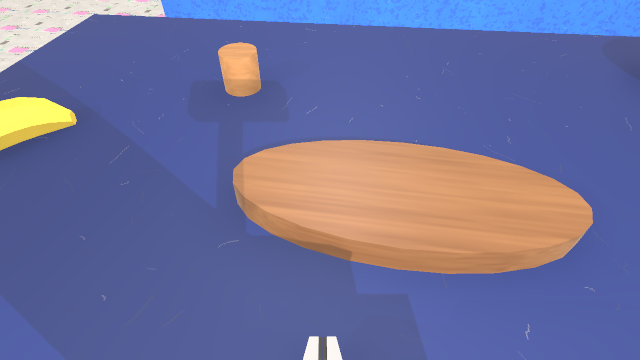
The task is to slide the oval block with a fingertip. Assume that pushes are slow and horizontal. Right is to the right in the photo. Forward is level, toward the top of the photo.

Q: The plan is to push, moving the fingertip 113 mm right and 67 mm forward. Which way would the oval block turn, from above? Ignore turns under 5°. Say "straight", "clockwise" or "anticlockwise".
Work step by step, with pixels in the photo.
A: The push goes from (322, 359) to (525, 231).
In the photo, it goes mostly right.
The center of mass is at (399, 198). Projected to the push's height, it's at (400, 194).
The push's line passes below the center of mass.
Pushing right, below the center of mass, turns it counterclockwise.
Answer: anticlockwise

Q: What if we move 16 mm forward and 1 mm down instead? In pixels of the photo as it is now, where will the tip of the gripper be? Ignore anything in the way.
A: (322, 323)
